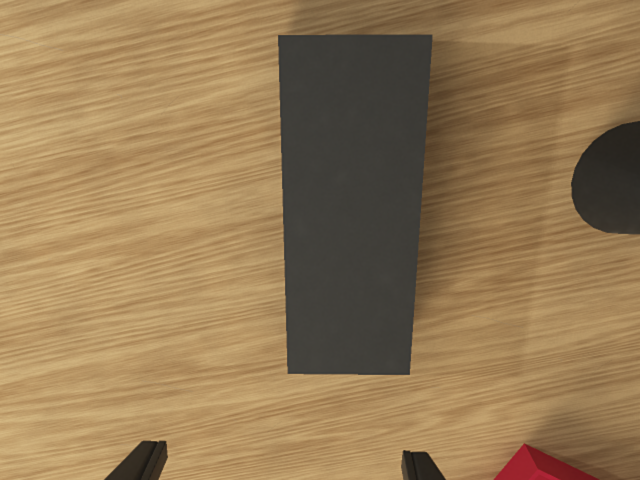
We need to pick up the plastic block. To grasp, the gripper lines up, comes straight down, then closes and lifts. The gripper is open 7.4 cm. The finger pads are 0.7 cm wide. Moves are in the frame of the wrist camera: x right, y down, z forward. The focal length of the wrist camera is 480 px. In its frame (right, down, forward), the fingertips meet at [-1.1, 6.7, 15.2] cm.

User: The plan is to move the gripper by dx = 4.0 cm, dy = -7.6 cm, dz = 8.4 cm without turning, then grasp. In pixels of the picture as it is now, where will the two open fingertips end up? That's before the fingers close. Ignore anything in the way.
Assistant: [302, 218] and [453, 224]

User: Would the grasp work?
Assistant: No

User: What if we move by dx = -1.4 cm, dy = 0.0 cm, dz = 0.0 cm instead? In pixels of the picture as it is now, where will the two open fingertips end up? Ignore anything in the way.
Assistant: [124, 448] and [357, 457]

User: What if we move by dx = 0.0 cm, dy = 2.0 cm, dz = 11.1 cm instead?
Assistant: [232, 397] and [367, 402]

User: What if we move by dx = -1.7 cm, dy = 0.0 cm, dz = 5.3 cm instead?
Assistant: [166, 394] and [339, 401]
